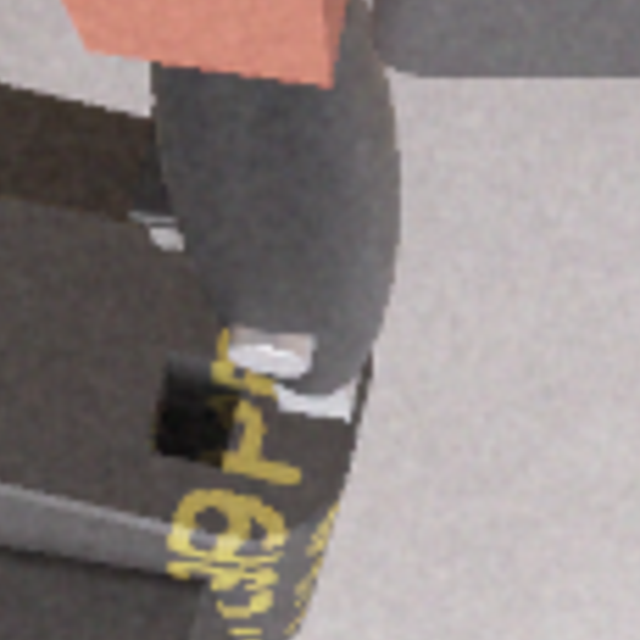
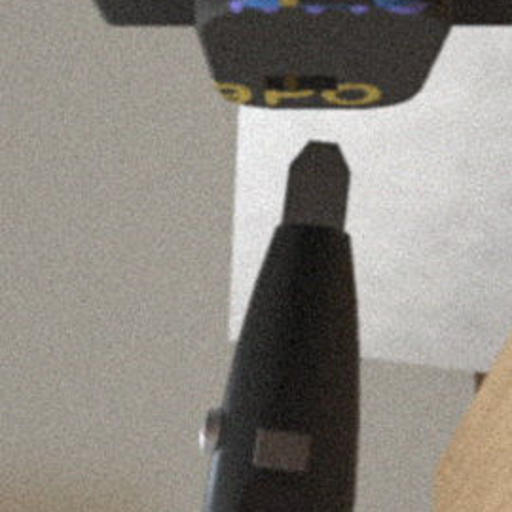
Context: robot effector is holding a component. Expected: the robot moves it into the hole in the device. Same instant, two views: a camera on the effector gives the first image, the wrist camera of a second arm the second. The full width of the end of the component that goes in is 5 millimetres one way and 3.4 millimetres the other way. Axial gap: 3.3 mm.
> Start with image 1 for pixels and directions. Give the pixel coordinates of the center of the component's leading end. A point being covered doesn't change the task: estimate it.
[328, 381]

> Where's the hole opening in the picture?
[196, 409]

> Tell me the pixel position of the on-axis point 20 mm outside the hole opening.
[216, 247]

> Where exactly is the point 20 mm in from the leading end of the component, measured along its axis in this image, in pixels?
[301, 250]

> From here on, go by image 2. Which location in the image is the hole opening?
[301, 83]

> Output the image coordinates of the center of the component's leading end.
[323, 144]

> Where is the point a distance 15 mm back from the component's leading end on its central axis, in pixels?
[301, 326]

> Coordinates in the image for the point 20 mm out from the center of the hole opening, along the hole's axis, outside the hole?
[300, 351]

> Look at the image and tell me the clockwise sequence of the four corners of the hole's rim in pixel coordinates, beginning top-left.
[262, 75], [340, 75], [337, 91], [264, 90]

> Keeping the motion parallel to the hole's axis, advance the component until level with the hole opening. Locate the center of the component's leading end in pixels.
[323, 104]

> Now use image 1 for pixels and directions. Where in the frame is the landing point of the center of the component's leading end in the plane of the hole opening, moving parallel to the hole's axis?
[322, 404]

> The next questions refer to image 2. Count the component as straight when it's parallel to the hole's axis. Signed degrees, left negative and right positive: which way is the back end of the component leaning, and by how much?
-7°

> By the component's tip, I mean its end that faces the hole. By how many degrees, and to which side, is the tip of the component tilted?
7° to the right

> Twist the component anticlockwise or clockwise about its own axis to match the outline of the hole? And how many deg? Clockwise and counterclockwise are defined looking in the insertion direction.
2° clockwise

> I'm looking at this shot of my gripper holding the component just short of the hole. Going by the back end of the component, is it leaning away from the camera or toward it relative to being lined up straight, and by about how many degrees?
Toward the camera, 7°

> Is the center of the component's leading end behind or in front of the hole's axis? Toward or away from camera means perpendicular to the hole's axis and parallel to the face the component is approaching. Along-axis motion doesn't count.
behind

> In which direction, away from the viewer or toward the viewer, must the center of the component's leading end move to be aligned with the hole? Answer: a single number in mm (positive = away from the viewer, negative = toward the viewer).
-6
